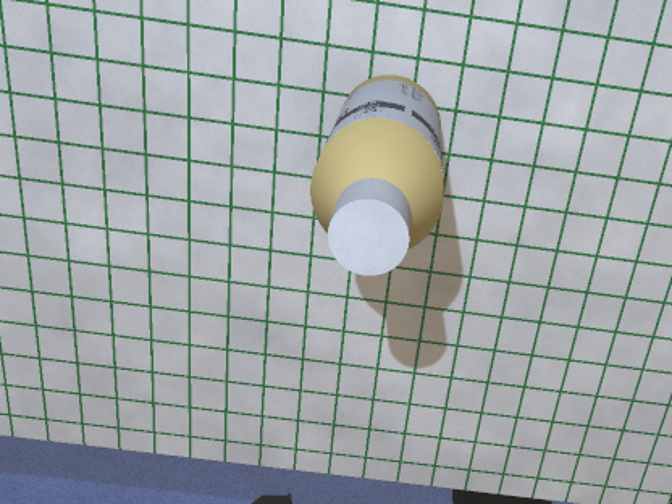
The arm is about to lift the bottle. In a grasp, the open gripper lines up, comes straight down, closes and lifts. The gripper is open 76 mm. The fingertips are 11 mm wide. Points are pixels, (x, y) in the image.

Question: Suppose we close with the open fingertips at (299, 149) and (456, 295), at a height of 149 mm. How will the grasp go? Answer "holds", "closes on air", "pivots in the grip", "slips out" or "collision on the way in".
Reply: holds
